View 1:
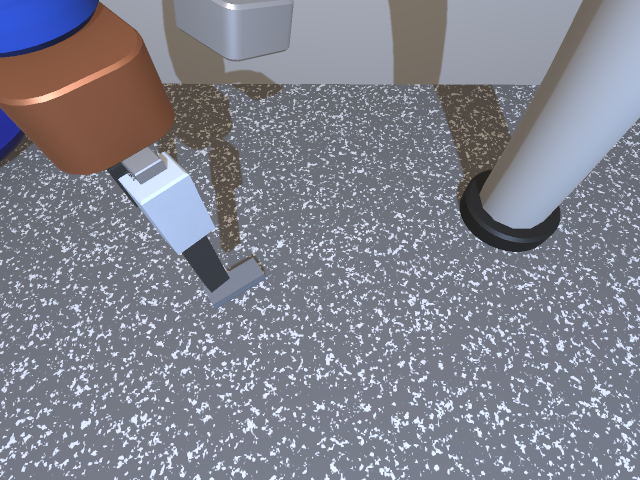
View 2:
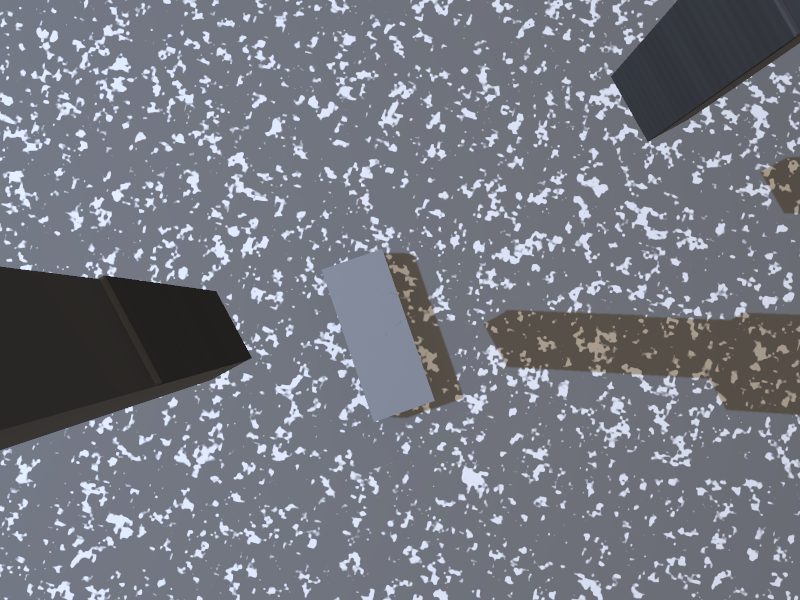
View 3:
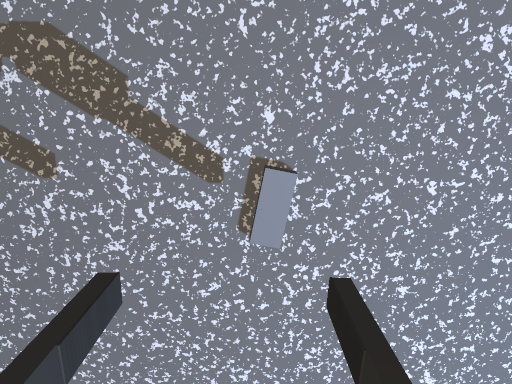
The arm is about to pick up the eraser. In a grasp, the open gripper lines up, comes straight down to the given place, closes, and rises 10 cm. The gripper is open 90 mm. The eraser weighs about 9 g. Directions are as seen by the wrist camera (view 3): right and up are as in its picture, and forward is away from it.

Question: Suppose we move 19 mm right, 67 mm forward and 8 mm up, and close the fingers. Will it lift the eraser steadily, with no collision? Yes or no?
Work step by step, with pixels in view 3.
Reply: Open fingertips: (196, 243) and (333, 247)
Their height above the table: 8 mm
Way in: clear.
The fingers overlap it by 3 mm from their tips.
Width at the pads: 20 mm
Once gripped, the pads press on it about 5° from head-on.
Weight: about 9 g
Center of mass: (272, 207), 23 mm horizontally from the middle of where it's gripped
The pads can hold that.
Answer: Yes
